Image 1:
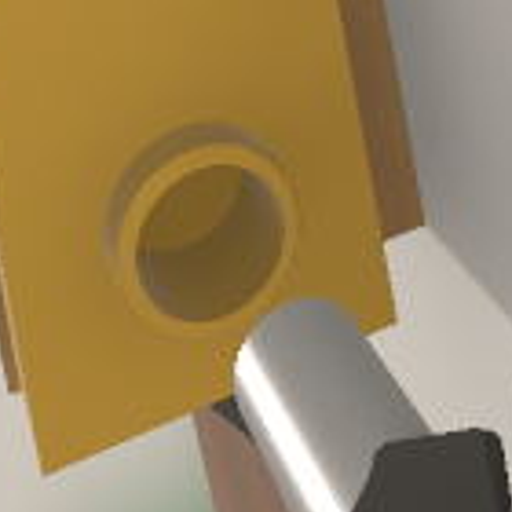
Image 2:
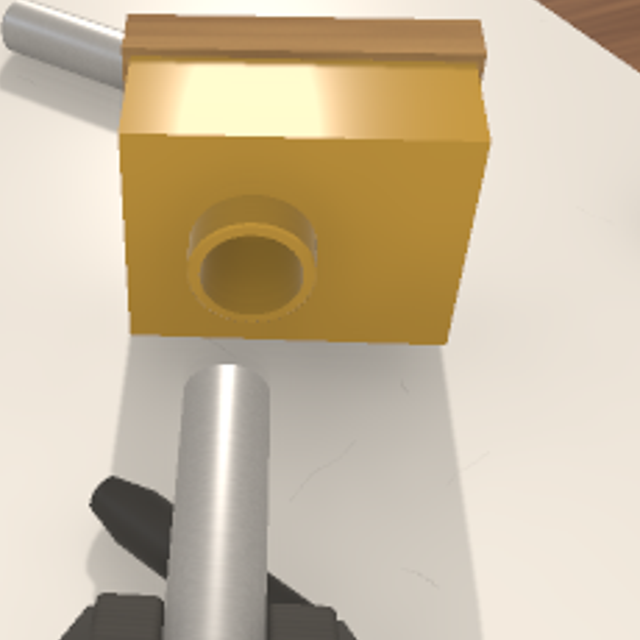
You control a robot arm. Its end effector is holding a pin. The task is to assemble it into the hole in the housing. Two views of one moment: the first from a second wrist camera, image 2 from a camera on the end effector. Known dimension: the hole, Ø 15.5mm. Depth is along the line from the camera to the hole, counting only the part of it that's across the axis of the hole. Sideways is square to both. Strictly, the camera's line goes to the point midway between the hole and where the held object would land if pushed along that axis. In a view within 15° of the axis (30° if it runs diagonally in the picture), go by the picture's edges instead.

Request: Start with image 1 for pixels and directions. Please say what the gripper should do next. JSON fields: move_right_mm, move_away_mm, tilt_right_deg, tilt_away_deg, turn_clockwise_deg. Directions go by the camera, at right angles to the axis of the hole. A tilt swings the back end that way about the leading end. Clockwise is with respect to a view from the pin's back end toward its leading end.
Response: {"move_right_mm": -1.2, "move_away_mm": -3.3, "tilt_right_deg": 0, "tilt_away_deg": 0, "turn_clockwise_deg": 0}
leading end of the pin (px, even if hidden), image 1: (295, 360)
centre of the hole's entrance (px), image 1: (211, 243)
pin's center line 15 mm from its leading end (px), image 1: (349, 451)
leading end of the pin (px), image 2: (227, 388)
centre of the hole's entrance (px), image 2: (251, 276)
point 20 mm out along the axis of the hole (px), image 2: (248, 372)
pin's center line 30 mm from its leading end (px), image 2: (217, 566)
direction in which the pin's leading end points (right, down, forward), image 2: [0.07, -0.76, 0.65]
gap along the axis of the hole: 21 mm
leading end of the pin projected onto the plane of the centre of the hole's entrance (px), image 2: (232, 286)
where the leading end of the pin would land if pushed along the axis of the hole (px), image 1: (236, 261)
